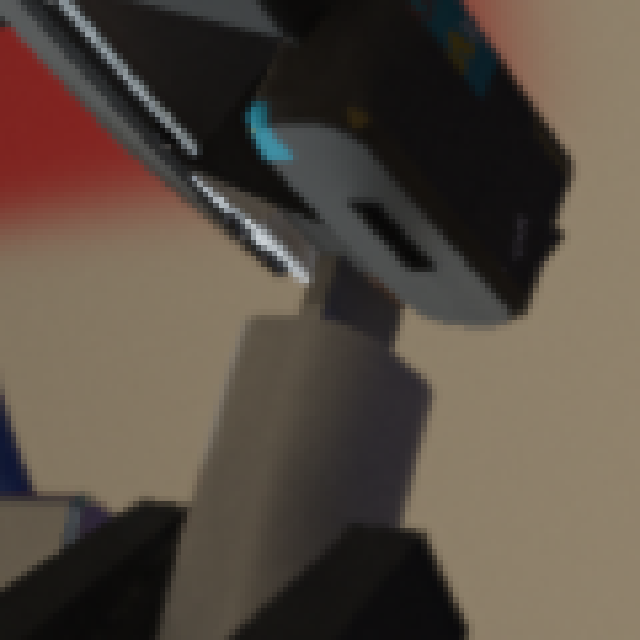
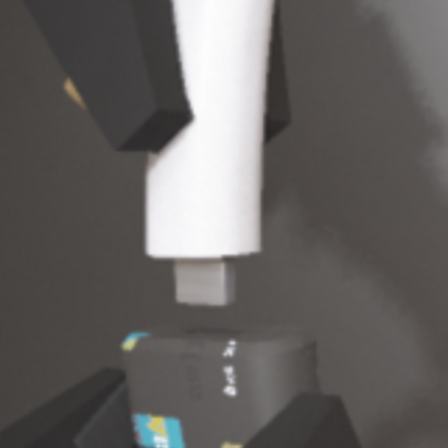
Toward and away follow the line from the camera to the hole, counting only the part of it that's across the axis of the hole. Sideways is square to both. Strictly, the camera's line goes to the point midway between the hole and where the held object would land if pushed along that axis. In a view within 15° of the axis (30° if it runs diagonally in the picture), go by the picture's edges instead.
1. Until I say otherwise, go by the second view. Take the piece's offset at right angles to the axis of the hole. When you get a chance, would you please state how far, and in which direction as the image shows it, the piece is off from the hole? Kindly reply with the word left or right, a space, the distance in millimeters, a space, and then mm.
left 1.1 mm

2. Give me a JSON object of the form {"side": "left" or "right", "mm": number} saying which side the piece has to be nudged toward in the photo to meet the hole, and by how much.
{"side": "right", "mm": 1.1}

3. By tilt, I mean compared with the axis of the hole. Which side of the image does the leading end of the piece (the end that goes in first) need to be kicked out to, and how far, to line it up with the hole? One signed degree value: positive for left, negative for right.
-2°

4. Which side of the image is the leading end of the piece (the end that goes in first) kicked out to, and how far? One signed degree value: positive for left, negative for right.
2°

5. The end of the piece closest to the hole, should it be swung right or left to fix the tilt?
It should be swung right.
